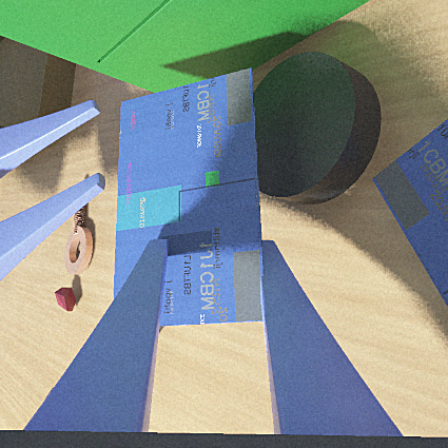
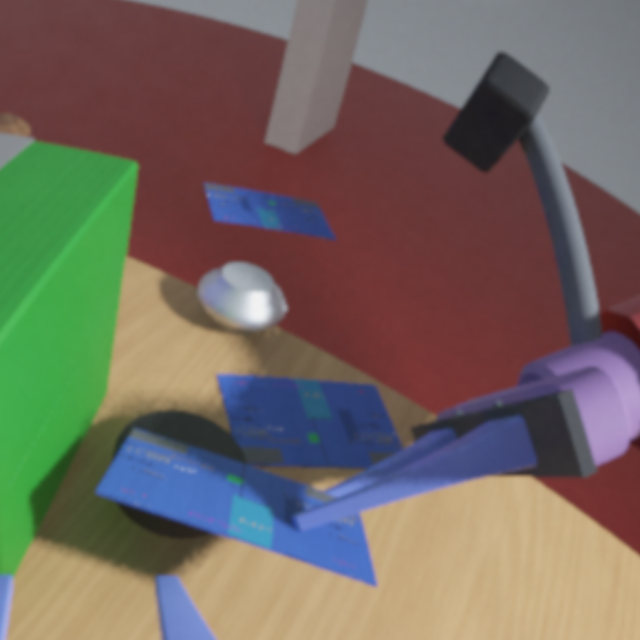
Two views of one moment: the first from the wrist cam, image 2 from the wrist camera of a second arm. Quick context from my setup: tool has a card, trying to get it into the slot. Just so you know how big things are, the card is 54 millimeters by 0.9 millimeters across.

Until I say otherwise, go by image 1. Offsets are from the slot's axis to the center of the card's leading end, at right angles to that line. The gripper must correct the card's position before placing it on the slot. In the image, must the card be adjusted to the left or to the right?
To the left
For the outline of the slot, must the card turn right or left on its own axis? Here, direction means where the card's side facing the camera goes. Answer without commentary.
Left
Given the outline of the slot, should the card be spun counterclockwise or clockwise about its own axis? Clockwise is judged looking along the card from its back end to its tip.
Counterclockwise
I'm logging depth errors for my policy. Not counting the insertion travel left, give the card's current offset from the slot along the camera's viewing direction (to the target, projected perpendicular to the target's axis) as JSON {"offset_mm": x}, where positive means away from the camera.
{"offset_mm": 2}
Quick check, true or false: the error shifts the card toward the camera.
False
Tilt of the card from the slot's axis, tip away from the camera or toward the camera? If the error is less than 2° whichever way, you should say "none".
none
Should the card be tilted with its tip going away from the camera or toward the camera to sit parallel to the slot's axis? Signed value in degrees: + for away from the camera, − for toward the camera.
-1
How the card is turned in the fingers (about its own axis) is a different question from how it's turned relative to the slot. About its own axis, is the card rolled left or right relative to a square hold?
Left
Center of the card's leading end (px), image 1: (182, 85)
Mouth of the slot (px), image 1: (133, 31)
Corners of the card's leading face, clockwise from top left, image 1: (124, 100), (247, 68), (248, 69), (125, 101)
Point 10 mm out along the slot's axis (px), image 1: (132, 54)
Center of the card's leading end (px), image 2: (116, 456)
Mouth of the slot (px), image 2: (46, 419)
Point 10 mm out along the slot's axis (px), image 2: (77, 429)
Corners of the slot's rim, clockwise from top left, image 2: (78, 363), (77, 366), (9, 485), (9, 482)
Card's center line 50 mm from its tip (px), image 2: (265, 505)
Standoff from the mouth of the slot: 21 mm
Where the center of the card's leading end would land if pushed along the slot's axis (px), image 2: (55, 436)
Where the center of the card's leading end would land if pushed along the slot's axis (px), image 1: (183, 37)
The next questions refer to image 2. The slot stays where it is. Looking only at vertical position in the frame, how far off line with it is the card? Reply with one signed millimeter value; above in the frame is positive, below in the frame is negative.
-4 mm
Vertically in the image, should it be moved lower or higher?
Higher
